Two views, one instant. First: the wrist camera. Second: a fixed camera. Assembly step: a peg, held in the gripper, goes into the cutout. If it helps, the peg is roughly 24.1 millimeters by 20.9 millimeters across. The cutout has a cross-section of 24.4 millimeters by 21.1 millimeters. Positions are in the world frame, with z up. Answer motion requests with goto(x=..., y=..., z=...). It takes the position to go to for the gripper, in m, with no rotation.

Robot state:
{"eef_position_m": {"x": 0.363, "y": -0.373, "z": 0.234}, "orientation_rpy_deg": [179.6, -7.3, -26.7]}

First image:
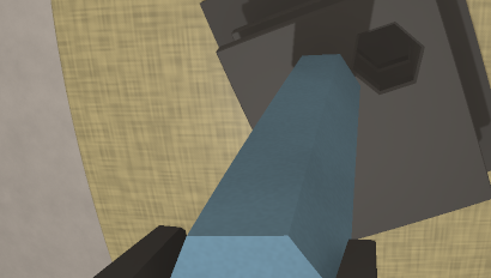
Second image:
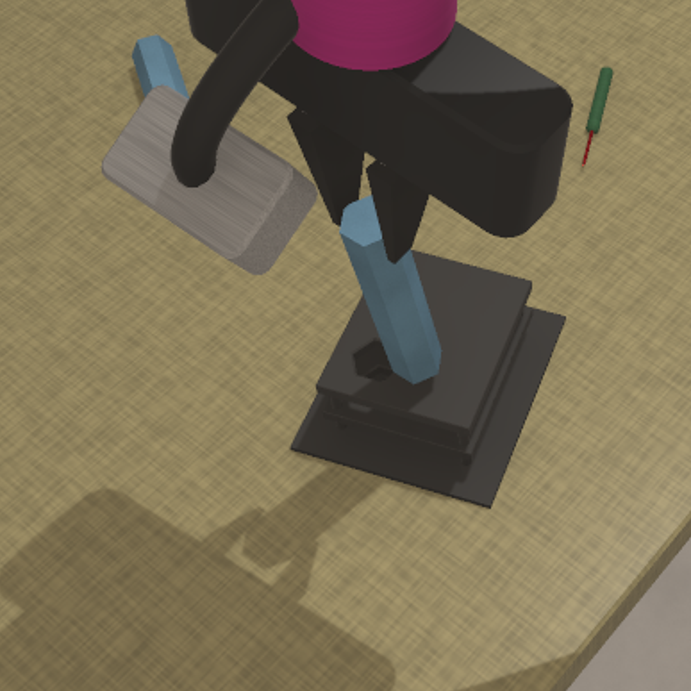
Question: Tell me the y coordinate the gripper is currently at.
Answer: -0.373

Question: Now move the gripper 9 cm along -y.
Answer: goto(x=0.363, y=-0.463, z=0.234)

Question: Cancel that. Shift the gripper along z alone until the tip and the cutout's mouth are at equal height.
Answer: goto(x=0.363, y=-0.373, z=0.224)
